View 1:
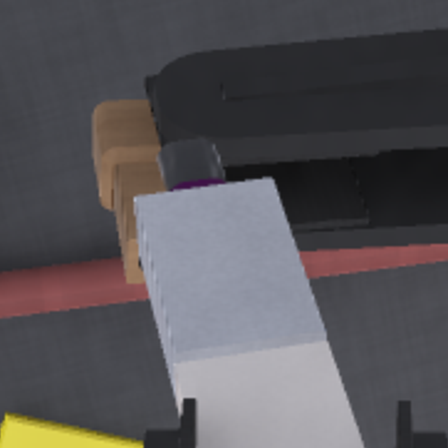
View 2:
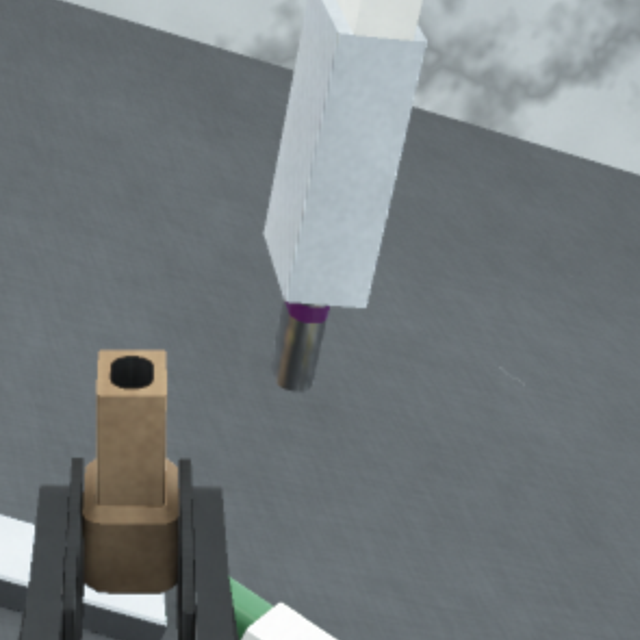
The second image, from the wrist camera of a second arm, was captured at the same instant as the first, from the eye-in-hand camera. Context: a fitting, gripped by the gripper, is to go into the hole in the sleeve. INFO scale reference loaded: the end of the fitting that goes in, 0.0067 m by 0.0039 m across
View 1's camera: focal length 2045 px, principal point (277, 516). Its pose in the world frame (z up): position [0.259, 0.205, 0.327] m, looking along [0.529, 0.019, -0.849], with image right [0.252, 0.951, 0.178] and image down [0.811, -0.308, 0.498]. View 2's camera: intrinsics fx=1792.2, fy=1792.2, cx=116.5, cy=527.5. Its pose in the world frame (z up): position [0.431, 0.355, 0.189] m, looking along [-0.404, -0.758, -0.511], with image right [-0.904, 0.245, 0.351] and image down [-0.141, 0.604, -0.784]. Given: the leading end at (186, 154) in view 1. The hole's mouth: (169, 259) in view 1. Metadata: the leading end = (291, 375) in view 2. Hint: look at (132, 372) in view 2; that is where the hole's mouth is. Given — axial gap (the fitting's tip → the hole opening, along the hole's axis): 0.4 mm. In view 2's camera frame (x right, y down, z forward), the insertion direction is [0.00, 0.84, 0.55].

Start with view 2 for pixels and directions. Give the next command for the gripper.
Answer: Swing the fitting's back end 7° to the left, pivoting on its leading end. Twist it 5° clockwise, as seen from its back end. Move the fitting 16 mm to the left. Then push it straight in.
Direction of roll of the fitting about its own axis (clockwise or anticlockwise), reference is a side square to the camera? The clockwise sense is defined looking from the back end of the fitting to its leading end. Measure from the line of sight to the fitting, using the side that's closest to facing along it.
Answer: Anticlockwise
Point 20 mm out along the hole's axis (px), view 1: (193, 385)
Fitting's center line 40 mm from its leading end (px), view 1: (256, 386)
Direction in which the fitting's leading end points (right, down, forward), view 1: [-0.20, -0.68, 0.70]
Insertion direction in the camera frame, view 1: [-0.16, -0.77, 0.62]
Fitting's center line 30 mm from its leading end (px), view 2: (349, 93)
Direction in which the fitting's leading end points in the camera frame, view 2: [-0.12, 0.82, 0.56]
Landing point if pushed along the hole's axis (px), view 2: (291, 379)
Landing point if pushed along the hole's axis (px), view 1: (186, 151)
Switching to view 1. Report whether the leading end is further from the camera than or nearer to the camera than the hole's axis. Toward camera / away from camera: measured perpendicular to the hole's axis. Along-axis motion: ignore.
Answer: Nearer
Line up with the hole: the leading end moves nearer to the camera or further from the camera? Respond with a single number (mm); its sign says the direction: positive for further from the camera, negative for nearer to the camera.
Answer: 16
